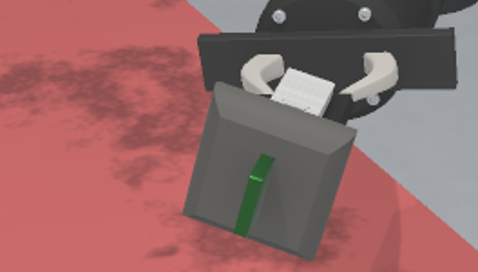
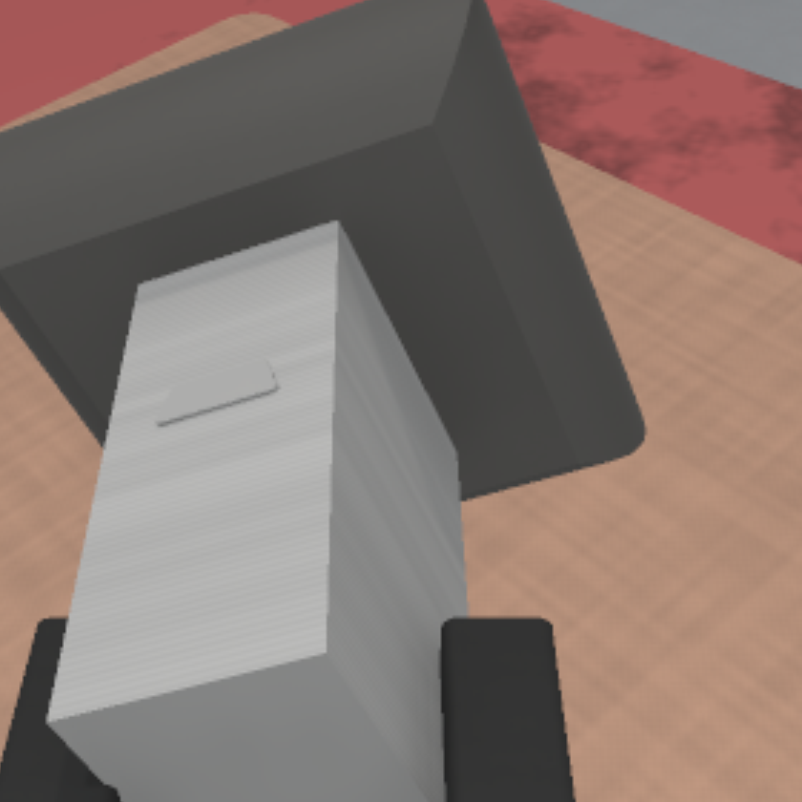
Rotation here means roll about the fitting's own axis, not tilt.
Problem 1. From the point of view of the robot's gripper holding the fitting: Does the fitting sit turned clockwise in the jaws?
no
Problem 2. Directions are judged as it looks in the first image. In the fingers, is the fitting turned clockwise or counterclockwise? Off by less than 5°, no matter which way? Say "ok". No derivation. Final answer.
clockwise
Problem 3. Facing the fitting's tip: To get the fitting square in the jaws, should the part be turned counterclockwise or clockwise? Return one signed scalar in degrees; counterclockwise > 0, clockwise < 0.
21
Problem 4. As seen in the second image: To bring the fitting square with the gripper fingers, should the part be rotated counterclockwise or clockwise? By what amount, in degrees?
clockwise, 21°
